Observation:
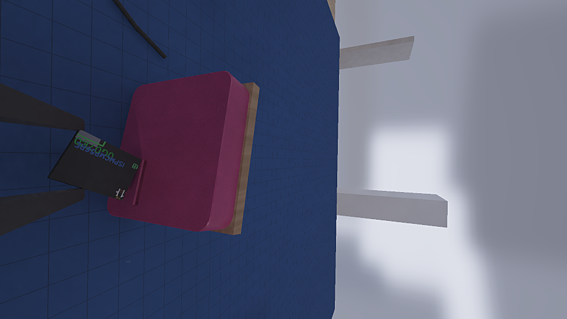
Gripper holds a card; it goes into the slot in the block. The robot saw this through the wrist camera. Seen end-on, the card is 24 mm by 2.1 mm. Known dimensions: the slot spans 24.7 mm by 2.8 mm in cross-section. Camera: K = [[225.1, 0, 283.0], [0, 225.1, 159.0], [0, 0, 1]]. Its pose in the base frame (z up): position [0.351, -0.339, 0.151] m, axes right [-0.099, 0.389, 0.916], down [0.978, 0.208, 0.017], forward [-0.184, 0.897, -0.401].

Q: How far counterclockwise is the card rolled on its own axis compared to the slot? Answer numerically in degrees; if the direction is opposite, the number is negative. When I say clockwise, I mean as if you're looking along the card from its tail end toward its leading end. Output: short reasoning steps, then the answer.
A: Across its leading end, its midline runs from (121, 200) to (140, 159)
Matched to the slot, that would run from (121, 200) to (141, 159)
So it's rolled about 1° counterclockwise
Answer: 1

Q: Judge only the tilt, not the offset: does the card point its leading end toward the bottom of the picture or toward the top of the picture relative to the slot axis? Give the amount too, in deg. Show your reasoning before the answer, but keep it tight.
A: Leading end at (131, 179)
30 mm back along its center line: (69, 154)
If it were straight, that would be at (62, 170)
The difference has a component of 16.8 px toward the top of the picture
At about 2.32 px/mm, that's 16.8 / 2.32 = 7.2 mm
Its tail end leans asin(7.2 / 30) = 14° that way, so its leading end points toward the bottom of the picture
Answer: down, 14 deg

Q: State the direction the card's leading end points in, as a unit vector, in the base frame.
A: [0.24, 0.97, 0.02]

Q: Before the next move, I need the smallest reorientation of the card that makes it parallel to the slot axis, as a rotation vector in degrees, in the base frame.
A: [-1, 0, 14]

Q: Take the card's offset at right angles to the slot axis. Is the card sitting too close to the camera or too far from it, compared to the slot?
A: Too far

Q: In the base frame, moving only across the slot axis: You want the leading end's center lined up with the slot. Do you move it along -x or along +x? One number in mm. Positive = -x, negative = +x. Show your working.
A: Move toward the bottom of the picture ≈ 1.0 mm, along [1.00, 0.00, -0.03]
Move to the far side ≈ -3.3 mm, along [-0.03, 0.00, -1.00]
x: 1.0 × 1.0 + -3.3 × -0.03 = 1.1 mm
Answer: -1.1
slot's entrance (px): (140, 182)
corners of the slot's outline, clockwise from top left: (143, 160), (146, 160), (136, 204), (133, 204)
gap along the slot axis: 3.0 mm
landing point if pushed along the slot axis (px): (136, 179)
